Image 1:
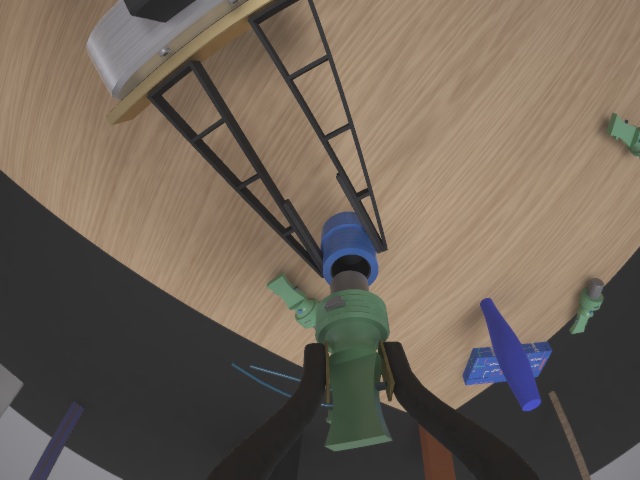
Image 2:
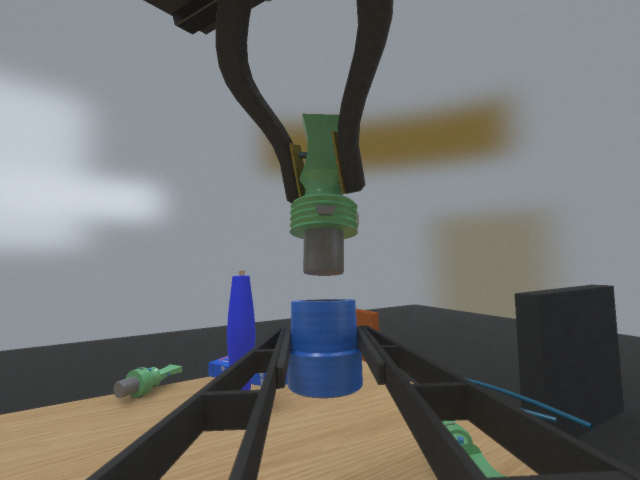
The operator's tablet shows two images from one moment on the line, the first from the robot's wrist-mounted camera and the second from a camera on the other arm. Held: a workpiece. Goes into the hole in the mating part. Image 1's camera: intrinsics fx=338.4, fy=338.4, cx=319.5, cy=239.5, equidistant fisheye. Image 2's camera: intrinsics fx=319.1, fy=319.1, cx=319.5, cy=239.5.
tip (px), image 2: [323, 273]
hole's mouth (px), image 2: [323, 300]
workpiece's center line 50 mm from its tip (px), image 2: [324, 156]
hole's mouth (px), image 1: [350, 271]
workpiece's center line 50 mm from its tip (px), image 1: [355, 391]
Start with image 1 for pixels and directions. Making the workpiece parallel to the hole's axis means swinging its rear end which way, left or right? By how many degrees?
0 degrees
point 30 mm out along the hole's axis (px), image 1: [354, 319]
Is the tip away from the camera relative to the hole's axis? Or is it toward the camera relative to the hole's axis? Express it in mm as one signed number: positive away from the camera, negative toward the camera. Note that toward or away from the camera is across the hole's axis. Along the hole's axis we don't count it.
-1.5
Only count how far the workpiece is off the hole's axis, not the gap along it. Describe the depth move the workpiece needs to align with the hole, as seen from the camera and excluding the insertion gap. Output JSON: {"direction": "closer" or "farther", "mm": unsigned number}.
{"direction": "farther", "mm": 1.5}
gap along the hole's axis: 10.4 mm
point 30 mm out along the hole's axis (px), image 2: [321, 224]
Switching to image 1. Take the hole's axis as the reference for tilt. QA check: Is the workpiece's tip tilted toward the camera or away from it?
The tip is tilted 6° toward the camera.
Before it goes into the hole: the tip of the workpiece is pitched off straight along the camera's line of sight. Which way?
Toward the lens
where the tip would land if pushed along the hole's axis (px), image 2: [324, 300]
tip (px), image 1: [349, 283]
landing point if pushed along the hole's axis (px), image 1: [348, 268]
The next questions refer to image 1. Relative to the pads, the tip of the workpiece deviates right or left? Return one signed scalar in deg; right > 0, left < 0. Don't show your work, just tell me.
1
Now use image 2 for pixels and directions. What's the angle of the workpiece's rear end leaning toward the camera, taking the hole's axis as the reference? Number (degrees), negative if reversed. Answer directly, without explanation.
-5
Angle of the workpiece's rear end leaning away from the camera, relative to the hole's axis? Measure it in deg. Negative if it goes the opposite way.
5
